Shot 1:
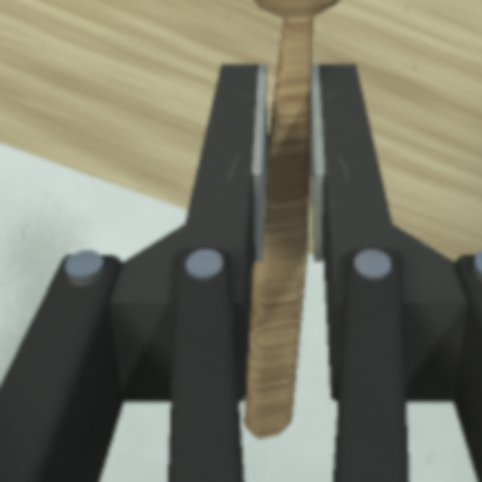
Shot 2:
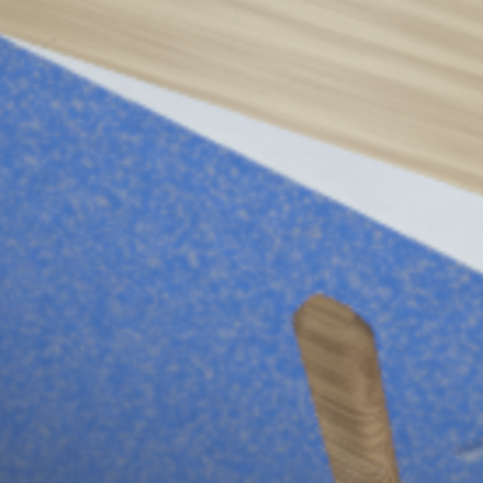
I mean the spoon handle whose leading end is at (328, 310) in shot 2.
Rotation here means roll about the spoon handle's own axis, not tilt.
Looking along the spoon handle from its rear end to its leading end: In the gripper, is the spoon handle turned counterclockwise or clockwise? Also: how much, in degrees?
Counterclockwise, 14°
